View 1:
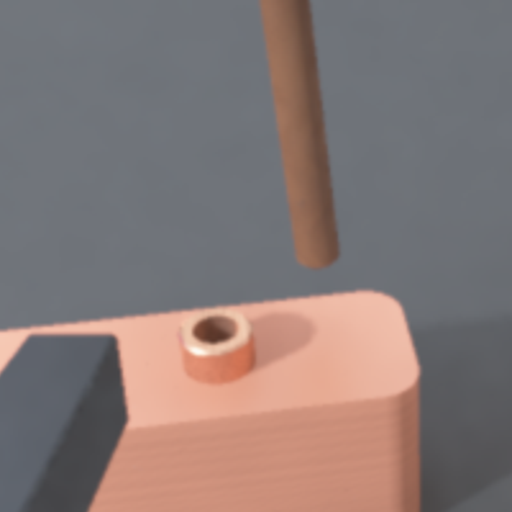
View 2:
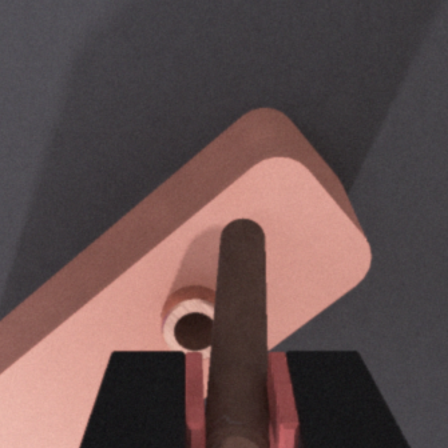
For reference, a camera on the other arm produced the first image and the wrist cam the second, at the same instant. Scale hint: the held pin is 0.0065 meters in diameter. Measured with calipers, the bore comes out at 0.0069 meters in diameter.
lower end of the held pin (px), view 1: (318, 259)
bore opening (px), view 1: (215, 329)
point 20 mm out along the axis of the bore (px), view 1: (199, 212)
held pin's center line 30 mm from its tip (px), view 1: (294, 70)
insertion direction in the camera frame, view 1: [-0.01, 0.75, 0.66]
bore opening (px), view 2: (195, 331)
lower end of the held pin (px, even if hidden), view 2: (242, 238)
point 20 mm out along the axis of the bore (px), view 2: (197, 394)
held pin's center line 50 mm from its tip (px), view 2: (237, 412)
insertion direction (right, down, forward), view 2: [0.00, -0.48, 0.88]
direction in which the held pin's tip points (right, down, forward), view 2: [0.07, -0.47, 0.88]
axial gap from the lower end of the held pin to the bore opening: 0.004 m
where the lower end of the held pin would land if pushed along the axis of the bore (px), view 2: (241, 227)
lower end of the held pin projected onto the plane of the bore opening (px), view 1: (320, 283)

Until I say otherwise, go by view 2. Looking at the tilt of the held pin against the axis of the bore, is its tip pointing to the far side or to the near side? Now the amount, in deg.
far side, 1°

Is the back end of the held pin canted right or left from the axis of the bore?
left

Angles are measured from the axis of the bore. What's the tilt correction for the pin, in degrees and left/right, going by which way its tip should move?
4° left

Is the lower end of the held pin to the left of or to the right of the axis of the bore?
right

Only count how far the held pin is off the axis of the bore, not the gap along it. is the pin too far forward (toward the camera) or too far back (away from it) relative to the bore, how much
too far forward, 17 mm

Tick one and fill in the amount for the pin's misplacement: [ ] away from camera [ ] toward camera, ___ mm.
Toward camera, 17 mm
